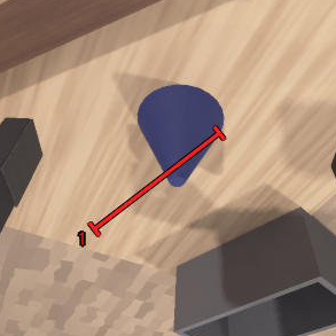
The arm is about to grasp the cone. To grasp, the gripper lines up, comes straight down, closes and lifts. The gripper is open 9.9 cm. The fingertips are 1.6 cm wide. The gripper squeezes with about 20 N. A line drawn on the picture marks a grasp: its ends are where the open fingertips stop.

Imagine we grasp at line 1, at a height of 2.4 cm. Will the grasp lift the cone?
Yes
